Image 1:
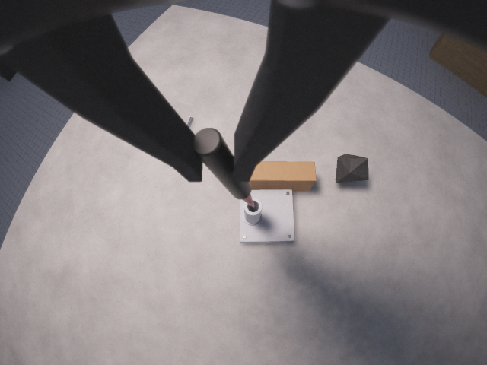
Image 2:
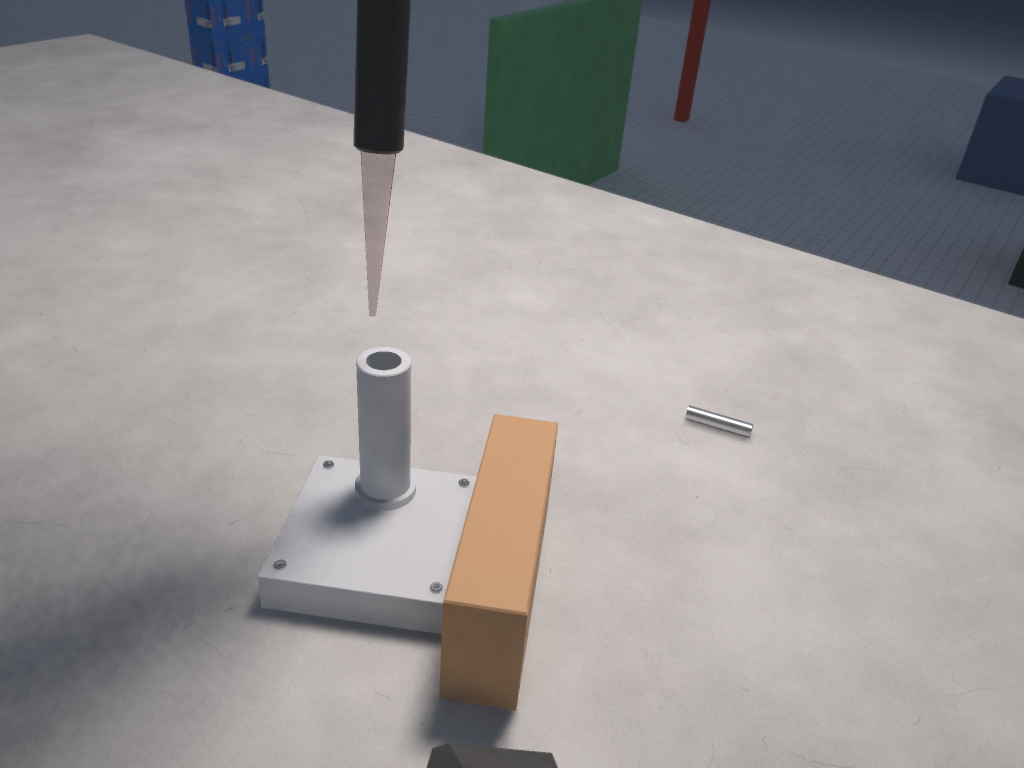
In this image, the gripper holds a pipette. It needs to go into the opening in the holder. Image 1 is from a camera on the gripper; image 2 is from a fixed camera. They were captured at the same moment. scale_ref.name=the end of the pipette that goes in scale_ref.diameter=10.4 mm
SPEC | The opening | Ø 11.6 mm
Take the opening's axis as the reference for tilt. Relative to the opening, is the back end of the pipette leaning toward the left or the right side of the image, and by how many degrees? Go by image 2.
Toward the right side, 3 degrees

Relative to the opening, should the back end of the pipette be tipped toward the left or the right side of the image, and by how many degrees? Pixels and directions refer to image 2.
Toward the left side, 3 degrees

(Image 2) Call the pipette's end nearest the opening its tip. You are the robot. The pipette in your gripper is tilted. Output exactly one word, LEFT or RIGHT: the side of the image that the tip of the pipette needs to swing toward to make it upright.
RIGHT

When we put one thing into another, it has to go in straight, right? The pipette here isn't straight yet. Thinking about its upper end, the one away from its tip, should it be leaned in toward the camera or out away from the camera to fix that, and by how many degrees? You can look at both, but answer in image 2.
In toward the camera, 10 degrees.

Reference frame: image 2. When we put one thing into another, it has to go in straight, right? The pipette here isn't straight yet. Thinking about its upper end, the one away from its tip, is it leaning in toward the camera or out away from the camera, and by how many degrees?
Out away from the camera, 10 degrees.

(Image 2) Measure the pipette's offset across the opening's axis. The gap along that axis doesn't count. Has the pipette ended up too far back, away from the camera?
Yes

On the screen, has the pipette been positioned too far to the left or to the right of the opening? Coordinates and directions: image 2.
It has been positioned too far to the left.
